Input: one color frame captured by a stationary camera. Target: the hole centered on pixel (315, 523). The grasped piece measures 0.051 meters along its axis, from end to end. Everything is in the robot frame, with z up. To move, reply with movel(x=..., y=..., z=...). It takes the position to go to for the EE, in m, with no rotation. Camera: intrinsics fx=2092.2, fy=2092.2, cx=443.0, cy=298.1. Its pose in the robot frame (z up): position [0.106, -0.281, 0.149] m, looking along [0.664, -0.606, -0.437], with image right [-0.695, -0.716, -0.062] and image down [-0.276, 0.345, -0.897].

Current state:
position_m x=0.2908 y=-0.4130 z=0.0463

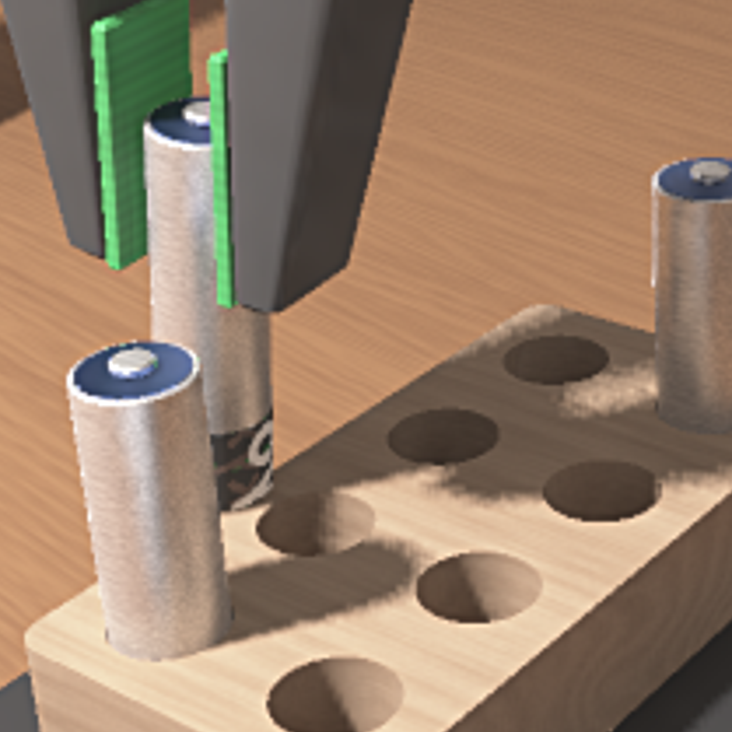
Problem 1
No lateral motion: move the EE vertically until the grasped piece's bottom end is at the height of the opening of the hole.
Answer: movel(x=0.2908, y=-0.4130, z=0.0455)
